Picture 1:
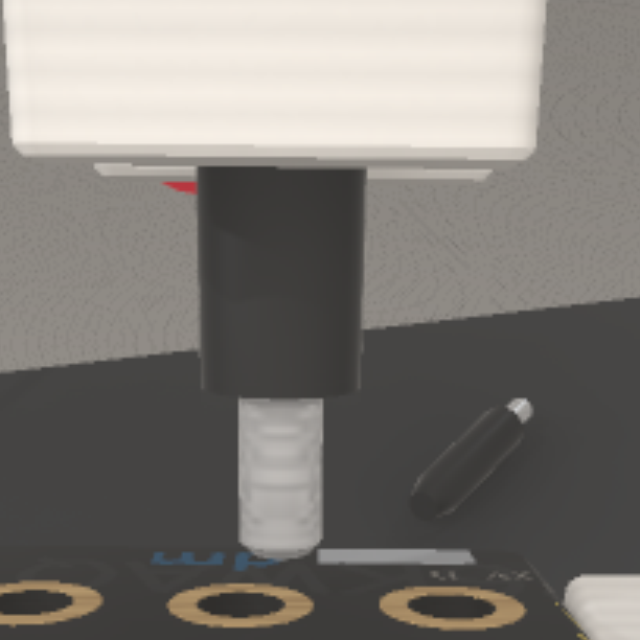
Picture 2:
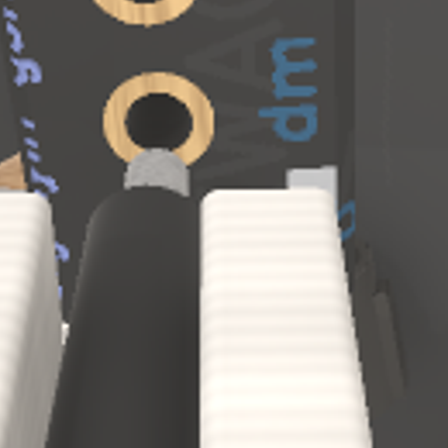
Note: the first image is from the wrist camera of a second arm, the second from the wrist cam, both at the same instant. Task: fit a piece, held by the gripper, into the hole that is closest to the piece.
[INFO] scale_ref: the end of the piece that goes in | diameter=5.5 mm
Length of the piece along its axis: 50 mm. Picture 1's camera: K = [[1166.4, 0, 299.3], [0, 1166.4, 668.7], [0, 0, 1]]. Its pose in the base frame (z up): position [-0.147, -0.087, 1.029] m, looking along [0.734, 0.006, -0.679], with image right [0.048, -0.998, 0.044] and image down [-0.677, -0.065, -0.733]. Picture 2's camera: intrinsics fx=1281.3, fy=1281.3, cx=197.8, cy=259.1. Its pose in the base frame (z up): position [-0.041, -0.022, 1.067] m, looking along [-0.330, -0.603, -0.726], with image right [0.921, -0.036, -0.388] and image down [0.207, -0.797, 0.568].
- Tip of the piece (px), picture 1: (280, 551)
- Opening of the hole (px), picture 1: (240, 604)
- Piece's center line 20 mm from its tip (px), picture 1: (281, 238)
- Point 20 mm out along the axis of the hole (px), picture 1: (238, 302)
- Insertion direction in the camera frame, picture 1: [-0.01, 0.94, 0.34]
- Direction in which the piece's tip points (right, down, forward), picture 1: [-0.01, 0.93, 0.37]
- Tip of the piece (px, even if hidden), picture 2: (158, 171)
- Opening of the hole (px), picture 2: (159, 123)
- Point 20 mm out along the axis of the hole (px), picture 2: (150, 246)
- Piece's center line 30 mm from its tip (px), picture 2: (131, 388)
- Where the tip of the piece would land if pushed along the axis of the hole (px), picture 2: (159, 149)
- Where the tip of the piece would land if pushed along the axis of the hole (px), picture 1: (279, 605)

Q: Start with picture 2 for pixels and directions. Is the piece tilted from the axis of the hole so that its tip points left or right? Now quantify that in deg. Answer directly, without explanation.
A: Right, 2°

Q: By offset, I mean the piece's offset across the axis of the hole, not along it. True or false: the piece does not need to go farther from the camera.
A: True

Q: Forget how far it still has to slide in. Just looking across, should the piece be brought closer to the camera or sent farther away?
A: closer
